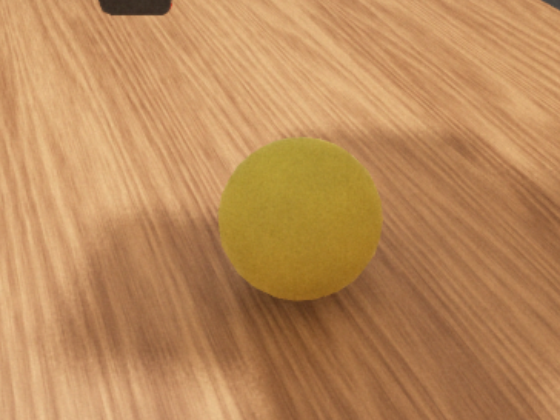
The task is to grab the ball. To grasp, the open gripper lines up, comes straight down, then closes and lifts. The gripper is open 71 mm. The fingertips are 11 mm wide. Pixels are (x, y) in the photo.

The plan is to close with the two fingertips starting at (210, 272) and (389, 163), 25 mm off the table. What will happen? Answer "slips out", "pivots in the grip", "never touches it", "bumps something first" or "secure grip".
secure grip
